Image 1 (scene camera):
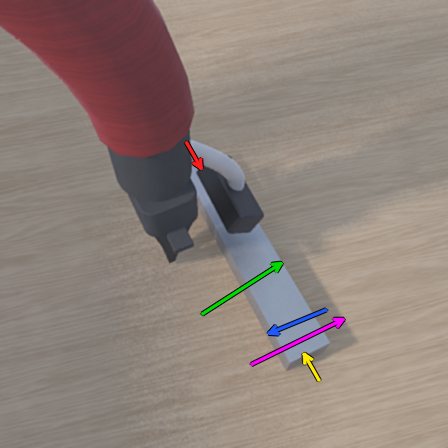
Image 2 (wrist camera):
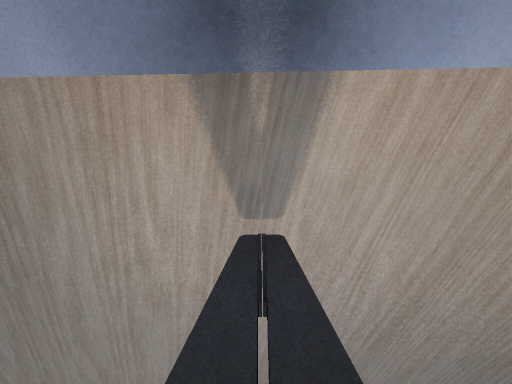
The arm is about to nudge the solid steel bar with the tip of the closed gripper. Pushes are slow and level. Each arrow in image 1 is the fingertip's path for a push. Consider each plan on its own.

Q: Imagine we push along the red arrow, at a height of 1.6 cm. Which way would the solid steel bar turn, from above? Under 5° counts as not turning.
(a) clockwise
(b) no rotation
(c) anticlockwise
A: b

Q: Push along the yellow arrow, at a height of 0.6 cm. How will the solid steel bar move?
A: It slides along with almost no turn.
